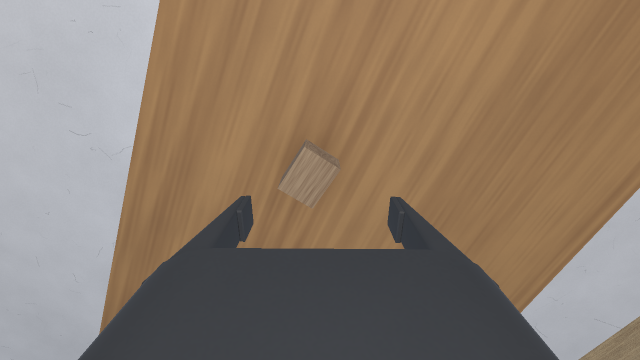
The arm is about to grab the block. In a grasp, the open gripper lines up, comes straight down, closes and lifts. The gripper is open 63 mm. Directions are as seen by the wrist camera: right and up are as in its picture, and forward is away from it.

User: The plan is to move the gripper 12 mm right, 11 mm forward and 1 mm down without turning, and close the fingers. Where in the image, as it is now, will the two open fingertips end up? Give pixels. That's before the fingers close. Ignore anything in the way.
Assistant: (282, 209) and (407, 210)

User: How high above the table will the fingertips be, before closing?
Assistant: 29 mm

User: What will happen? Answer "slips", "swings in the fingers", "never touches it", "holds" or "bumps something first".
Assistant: never touches it

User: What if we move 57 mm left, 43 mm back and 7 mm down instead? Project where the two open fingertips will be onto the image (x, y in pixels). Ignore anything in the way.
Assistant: (30, 247) and (237, 248)

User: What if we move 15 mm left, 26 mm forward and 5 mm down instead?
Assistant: (237, 213) and (349, 213)

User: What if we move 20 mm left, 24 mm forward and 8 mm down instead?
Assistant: (226, 220) and (340, 220)

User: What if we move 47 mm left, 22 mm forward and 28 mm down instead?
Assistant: (176, 255) and (291, 256)

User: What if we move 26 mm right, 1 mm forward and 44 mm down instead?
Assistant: (307, 302) and (443, 303)

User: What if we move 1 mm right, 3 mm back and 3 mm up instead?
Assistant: (253, 204) and (392, 205)
